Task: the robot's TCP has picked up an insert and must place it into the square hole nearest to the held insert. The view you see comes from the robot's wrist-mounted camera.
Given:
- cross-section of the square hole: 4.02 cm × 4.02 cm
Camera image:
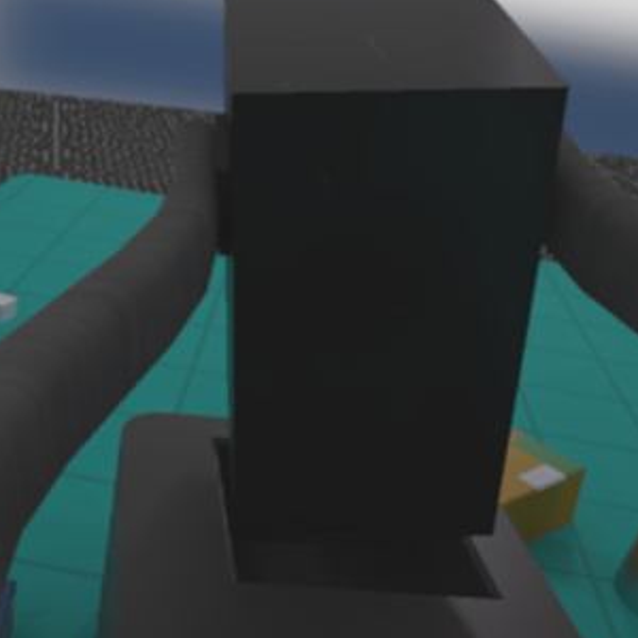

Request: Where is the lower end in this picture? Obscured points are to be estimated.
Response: (346,447)

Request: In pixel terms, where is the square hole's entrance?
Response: (342,509)

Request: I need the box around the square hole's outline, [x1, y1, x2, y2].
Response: [216, 439, 495, 595]

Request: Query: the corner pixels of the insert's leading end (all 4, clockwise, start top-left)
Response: (226,375), (437,370), (493,535), (234,542)

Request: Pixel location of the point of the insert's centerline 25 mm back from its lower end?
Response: (354,329)

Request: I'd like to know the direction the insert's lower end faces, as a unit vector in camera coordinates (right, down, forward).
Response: [0.01, 0.88, 0.48]

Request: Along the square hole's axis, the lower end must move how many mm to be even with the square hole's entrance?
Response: 9.8 mm

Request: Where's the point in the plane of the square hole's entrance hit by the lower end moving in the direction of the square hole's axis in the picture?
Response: (336,497)

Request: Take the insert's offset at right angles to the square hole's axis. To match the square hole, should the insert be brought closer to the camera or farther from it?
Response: Closer

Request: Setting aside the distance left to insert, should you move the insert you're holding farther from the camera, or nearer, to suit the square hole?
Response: Nearer

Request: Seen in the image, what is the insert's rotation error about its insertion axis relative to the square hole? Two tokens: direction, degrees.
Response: clockwise 2.7

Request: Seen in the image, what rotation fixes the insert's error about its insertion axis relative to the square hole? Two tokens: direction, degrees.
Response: anticlockwise 2.7

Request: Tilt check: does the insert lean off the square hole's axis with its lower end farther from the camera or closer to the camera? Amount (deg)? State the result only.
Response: 15.1° farther

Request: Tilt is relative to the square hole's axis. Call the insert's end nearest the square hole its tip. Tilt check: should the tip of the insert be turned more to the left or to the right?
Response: left

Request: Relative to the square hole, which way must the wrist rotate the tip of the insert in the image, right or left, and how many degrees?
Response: Left, 5.3 degrees

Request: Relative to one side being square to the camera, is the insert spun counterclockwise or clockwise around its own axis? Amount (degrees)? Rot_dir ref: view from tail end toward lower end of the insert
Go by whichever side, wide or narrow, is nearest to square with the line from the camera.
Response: 10.3° counterclockwise
